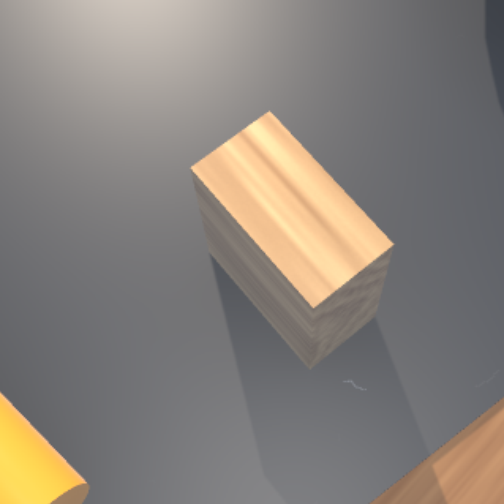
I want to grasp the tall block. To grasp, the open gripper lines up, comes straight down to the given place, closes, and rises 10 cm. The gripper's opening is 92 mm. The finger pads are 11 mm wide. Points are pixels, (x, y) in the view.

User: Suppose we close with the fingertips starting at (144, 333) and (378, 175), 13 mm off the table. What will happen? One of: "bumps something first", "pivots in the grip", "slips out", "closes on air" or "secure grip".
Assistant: secure grip
